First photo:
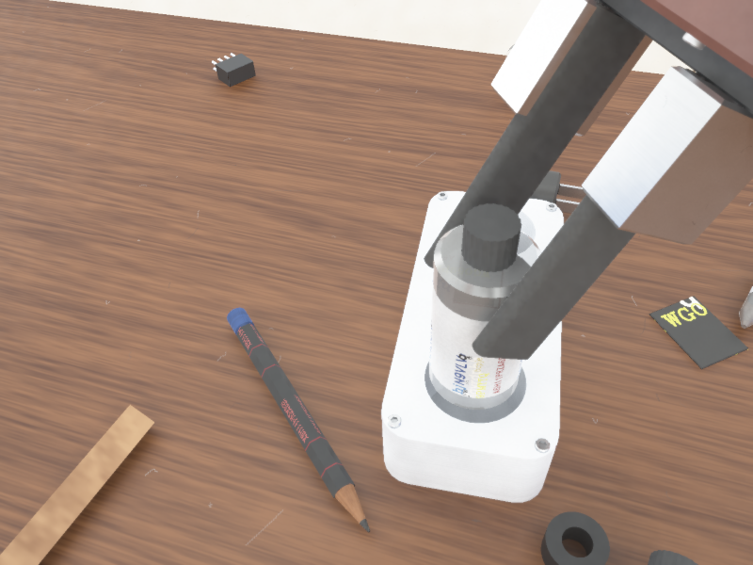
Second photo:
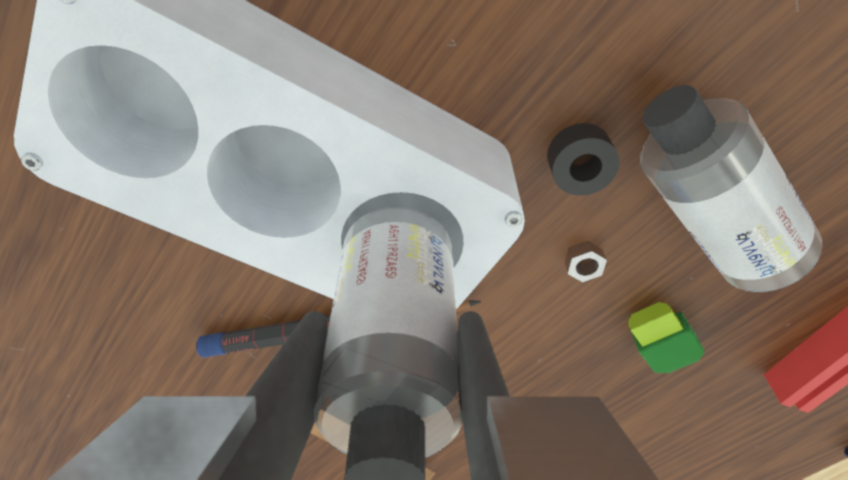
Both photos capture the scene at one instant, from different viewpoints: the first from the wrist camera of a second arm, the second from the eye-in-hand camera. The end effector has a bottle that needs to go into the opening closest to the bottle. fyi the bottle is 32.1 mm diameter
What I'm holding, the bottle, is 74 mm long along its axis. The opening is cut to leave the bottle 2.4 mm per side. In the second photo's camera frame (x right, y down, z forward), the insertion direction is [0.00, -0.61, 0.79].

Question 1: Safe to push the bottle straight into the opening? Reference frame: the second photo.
Yes. It's lined up and straight, so push it straight in.
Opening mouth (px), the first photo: [475, 378]
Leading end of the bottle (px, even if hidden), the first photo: [473, 374]
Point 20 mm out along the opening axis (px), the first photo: [479, 345]
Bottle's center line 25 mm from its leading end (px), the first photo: [478, 331]
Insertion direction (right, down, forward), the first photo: [0.03, 0.68, 0.73]
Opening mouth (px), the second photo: [402, 243]
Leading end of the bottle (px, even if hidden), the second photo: [398, 247]
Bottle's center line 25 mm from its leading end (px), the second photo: [394, 306]
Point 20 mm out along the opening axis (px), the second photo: [400, 289]
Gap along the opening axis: 1.3 mm
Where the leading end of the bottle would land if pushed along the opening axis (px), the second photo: [398, 244]
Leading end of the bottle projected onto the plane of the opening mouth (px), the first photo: [472, 376]

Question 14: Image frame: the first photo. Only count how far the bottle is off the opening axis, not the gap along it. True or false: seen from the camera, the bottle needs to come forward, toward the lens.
True

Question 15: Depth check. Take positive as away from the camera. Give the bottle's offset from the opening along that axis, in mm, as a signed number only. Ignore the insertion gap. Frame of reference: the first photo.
+0.9
